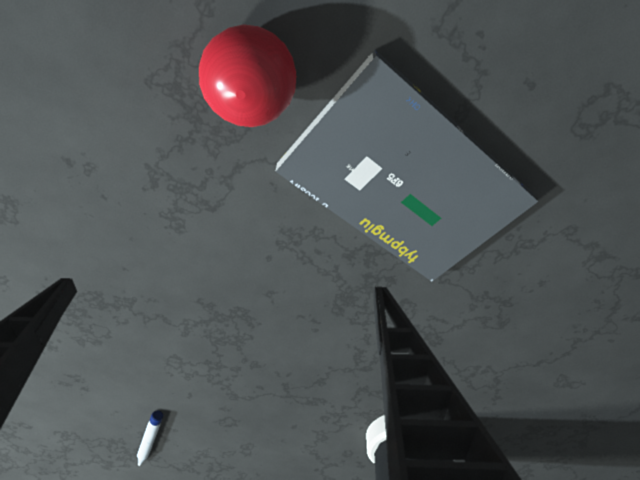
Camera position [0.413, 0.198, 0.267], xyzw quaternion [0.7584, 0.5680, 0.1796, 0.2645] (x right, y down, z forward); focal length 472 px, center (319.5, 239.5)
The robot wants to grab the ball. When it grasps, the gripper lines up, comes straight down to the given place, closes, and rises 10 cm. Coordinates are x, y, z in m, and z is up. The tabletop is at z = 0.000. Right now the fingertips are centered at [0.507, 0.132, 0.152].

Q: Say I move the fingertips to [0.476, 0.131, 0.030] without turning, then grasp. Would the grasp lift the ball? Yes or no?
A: Yes

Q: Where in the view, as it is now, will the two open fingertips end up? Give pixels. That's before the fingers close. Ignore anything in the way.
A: [143, 77] and [341, 81]

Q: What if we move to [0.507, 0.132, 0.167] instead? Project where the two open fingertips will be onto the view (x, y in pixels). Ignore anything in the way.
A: [53, 318] and [377, 327]

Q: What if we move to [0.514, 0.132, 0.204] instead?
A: [5, 443] and [393, 455]

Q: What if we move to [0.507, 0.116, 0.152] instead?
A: [34, 294] and [326, 302]

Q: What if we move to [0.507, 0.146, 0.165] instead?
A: [93, 304] and [419, 313]

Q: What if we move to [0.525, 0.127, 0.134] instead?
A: [111, 289] and [367, 296]

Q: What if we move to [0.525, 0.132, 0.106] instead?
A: [147, 242] and [376, 248]
